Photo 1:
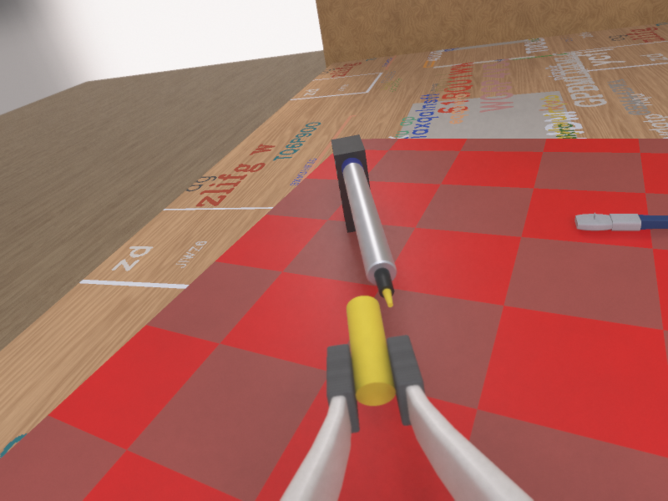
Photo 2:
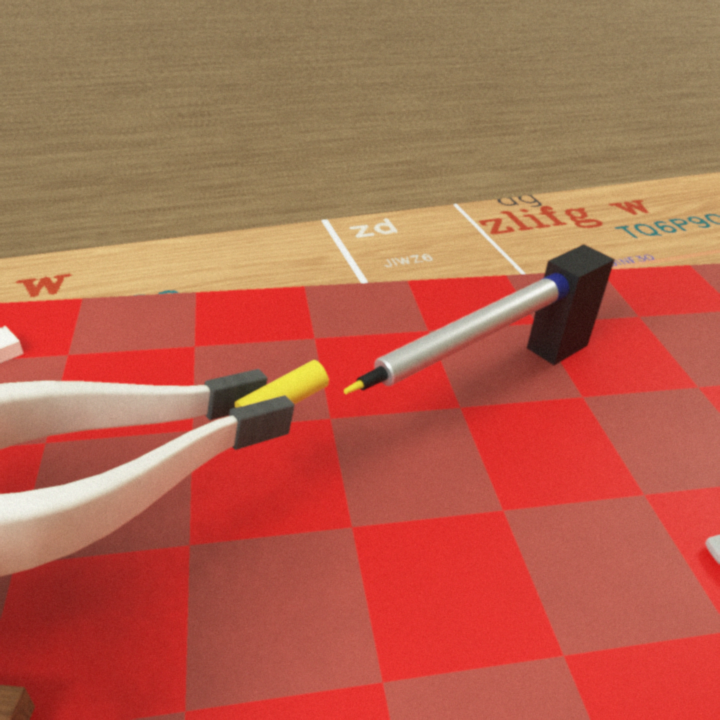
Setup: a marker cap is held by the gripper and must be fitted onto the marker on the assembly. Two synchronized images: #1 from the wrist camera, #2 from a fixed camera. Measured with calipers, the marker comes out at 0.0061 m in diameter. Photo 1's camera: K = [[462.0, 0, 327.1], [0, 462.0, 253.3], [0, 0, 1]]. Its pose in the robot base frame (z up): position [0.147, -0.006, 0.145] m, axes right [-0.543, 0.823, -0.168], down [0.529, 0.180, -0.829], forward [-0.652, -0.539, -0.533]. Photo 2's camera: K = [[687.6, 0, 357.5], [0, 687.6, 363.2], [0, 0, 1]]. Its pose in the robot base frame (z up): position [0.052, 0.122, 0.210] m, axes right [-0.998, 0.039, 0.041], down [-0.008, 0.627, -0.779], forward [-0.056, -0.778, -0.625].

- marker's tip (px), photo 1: (390, 305)
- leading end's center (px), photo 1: (362, 307)
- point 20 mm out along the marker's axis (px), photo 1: (401, 345)
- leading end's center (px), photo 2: (320, 373)
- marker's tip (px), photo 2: (345, 391)
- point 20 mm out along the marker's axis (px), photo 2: (301, 413)
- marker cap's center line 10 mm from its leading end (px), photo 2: (298, 385)
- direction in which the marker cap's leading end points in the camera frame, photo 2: [0.79, -0.44, 0.42]
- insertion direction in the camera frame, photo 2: [0.77, -0.37, 0.51]
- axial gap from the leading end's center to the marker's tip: 4.4 mm
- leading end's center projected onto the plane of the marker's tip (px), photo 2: (329, 368)
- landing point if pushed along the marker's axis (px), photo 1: (361, 299)

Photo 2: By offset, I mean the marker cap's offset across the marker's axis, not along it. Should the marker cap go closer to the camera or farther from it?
Closer

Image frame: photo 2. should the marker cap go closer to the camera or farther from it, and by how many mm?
closer to the camera, 3.0 mm

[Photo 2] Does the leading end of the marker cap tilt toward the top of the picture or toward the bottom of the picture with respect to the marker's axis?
up

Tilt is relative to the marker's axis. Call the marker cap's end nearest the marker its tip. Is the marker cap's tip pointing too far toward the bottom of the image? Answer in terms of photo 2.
No

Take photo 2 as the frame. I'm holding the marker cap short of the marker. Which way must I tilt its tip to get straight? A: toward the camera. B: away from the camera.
B

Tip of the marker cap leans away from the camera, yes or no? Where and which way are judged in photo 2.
No

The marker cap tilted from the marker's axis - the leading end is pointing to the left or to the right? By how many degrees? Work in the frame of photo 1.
right, 2°

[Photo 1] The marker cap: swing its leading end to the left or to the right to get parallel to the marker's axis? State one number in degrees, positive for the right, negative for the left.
-2

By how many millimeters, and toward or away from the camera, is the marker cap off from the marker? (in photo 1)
5.4 mm toward the camera.

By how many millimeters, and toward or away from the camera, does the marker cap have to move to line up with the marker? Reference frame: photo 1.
5.4 mm away from the camera.
